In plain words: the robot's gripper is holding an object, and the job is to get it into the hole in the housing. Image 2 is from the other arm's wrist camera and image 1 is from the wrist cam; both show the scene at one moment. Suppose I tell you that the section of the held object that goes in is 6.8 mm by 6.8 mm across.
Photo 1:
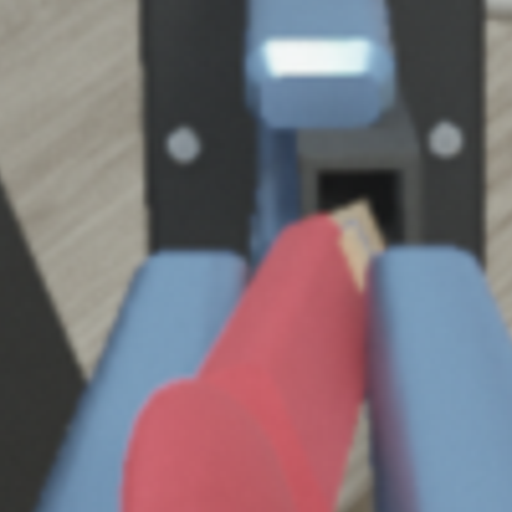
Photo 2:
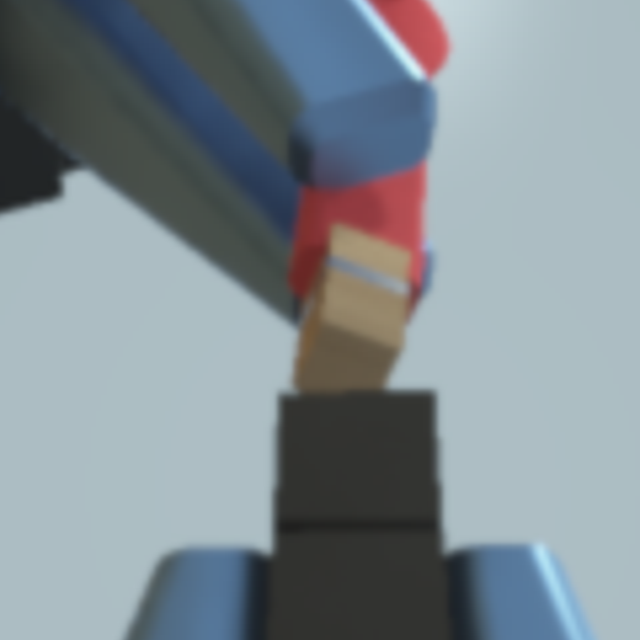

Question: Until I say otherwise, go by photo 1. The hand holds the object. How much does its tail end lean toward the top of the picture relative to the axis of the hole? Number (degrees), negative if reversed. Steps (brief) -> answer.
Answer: Leading end at (343, 253)
50 mm back along its center line: (274, 419)
If it were straight, that would be at (363, 461)
The difference has a component of 39.4 px toward the top of the picture
At about 16.37 px/mm, that's 39.4 / 16.37 = 2.4 mm
Its tail end leans asin(2.4 / 50) = 3° that way, so its leading end points toward the bottom of the picture
Answer: 3
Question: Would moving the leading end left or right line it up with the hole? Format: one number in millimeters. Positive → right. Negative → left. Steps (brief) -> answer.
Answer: Leading end at (343, 253), hole at (360, 213)
Gap along the axis ≈ 11.9 mm
Pushed straight in, it lands at (340, 221)
Its miss has a component of 20.4 px left
Scale that way ≈ 11.11 px/mm
Offset = 20.4 / 11.11 = 1.8 mm
Answer: 1.8
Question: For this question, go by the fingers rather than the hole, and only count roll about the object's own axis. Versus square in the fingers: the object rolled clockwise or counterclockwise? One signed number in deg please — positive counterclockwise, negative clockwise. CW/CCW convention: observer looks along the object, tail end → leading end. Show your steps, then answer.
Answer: Across its leading end, its midline runs from (306, 268) to (380, 238)
Square in the fingers, that would run from (302, 253) to (383, 253)
So it's rolled about 22° counterclockwise
Answer: 22
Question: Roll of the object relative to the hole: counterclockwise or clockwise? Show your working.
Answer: Across its leading end, its midline runs from (306, 268) to (380, 238)
Matched to the hole, that would run from (302, 253) to (383, 253)
So it's rolled about 22° counterclockwise
Answer: Counterclockwise
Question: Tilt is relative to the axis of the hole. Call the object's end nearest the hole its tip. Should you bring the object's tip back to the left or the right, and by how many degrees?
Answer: The left, 6°
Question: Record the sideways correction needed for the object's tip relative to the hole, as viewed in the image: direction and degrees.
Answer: Left, 6°
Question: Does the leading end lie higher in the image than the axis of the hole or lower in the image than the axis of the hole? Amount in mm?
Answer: Lower, 0.8 mm
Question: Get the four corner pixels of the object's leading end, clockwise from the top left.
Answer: (290, 231), (364, 201), (396, 275), (321, 304)
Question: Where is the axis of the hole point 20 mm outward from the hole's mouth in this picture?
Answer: (368, 268)
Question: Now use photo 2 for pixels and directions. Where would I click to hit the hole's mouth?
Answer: (357, 448)
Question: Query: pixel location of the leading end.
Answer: (347, 369)
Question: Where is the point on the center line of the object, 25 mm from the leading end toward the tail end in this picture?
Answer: (361, 222)
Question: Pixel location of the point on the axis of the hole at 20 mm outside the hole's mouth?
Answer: (355, 289)
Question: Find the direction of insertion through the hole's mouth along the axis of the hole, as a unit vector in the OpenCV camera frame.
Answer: [0.01, 0.65, -0.76]
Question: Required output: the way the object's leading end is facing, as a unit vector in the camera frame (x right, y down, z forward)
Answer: [-0.04, 0.56, -0.82]
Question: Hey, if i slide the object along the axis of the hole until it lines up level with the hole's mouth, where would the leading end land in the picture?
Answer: (347, 468)
